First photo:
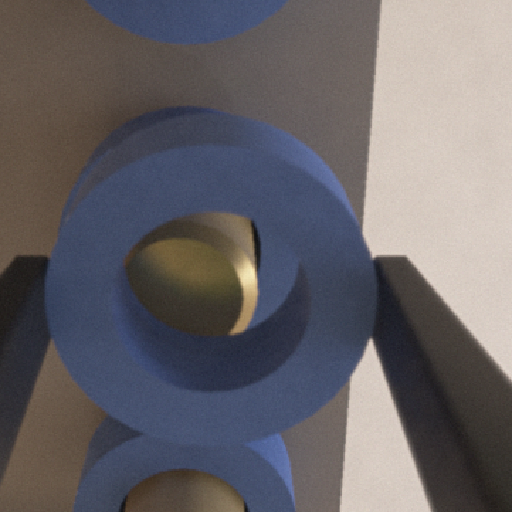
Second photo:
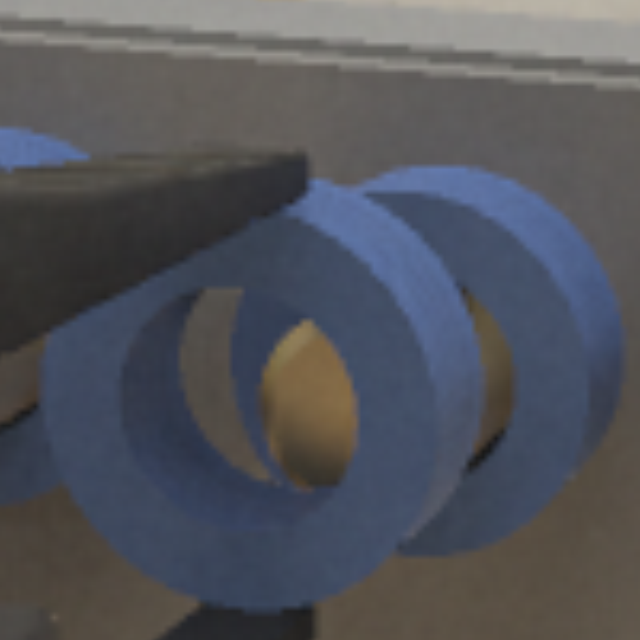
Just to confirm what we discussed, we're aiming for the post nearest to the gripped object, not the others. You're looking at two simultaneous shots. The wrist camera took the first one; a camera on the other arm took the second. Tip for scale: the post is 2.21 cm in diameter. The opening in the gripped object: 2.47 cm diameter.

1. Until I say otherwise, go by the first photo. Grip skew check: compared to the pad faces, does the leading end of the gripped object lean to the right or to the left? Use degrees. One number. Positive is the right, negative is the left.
0
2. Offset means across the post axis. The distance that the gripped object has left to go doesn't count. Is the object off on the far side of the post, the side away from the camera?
No
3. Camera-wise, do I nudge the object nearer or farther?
farther
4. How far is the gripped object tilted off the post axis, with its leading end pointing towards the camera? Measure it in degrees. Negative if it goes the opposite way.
1
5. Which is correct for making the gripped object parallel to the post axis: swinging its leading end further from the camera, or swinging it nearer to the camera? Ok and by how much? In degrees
further, 1°
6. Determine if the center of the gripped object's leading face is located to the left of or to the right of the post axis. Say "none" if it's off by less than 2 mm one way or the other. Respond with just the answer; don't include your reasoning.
right
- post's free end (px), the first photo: [180, 298]
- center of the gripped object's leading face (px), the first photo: [211, 257]
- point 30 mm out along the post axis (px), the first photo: [169, 407]
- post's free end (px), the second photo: [353, 419]
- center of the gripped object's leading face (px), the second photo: [292, 373]
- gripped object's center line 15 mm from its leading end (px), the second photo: [239, 408]
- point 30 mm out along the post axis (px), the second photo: [245, 501]
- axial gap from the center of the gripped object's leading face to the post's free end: 0.4 mm
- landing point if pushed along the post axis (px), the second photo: [293, 372]
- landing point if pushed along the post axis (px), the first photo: [211, 256]
